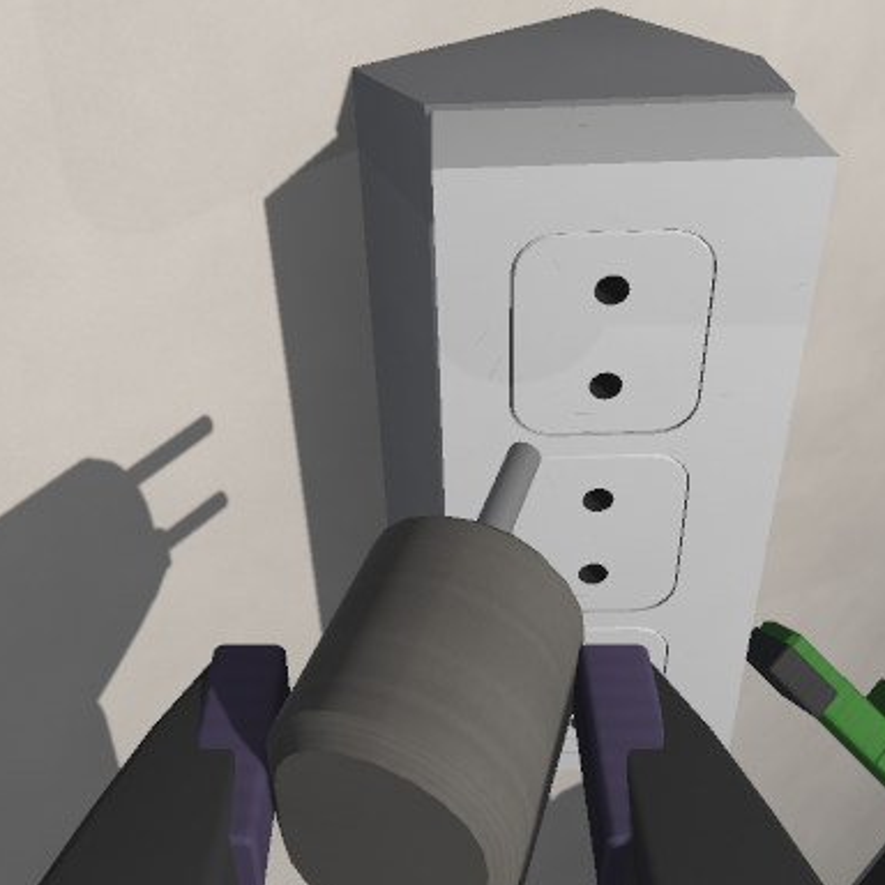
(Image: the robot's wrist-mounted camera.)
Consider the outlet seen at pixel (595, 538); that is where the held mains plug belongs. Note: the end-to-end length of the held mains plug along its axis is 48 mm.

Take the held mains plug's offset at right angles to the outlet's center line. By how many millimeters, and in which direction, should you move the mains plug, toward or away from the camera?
43.6 mm away from the camera
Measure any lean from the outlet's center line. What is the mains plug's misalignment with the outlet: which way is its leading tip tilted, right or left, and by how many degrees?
Right, 21 degrees
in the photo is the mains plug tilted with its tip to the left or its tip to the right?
right
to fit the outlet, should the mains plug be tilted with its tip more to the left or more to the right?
left
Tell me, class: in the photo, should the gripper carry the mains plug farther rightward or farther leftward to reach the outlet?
It should carry it farther rightward.
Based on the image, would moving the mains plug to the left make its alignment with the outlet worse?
Yes
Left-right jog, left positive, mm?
-10.4 mm
